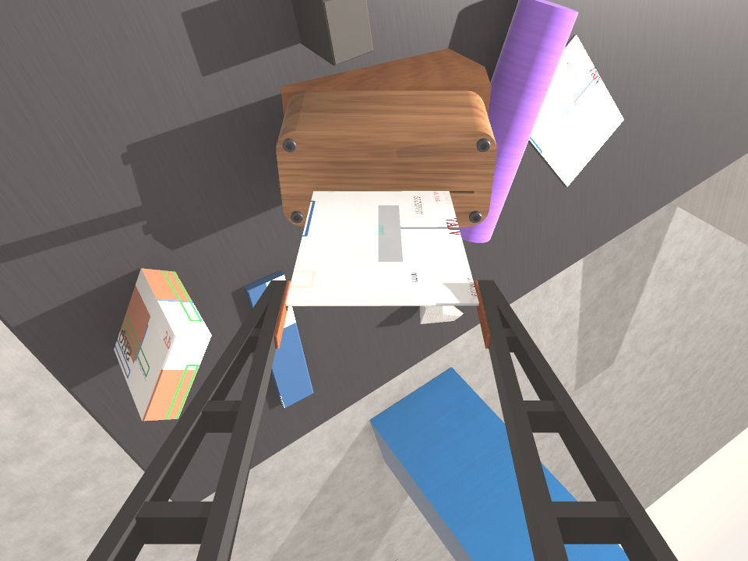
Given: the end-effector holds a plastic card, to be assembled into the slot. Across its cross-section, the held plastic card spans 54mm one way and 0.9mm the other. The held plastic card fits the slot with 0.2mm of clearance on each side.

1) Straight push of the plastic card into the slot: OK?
Not yet. Tilt the plastic card's tail end 10 deg away from the viewer, pivoting on its tip. Move the plastic card 10 mm to the right and 1 mm away from the viewer. Then push it straight in.
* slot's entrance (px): (406, 192)
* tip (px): (381, 192)
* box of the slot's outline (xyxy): [340, 190, 471, 193]
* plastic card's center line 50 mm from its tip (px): (381, 247)
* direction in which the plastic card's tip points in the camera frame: [-0.01, -0.49, 0.87]
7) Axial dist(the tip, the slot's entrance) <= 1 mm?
yes
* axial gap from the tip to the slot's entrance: 0 mm
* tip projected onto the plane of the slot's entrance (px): (381, 191)
